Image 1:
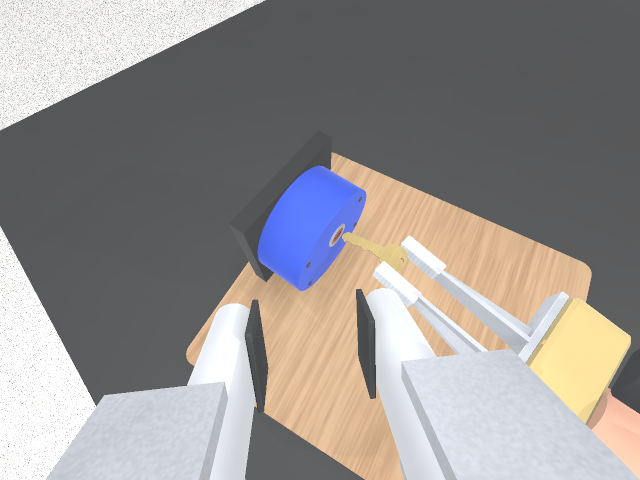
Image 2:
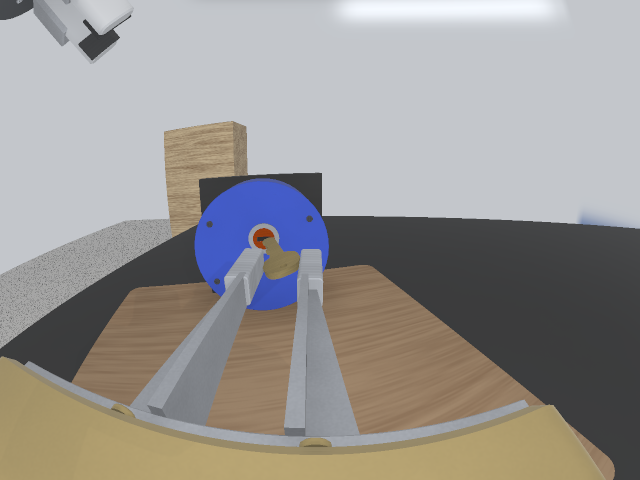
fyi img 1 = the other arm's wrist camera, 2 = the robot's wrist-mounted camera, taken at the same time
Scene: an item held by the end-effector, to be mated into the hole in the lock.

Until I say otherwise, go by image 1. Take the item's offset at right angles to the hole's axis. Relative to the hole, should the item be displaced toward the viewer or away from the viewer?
Toward the viewer

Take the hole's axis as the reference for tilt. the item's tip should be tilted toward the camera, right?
no

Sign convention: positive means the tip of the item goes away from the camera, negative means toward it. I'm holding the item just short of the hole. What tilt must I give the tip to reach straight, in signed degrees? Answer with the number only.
6

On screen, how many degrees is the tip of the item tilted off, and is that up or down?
9°, down

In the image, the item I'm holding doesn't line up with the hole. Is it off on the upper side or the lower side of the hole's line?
upper
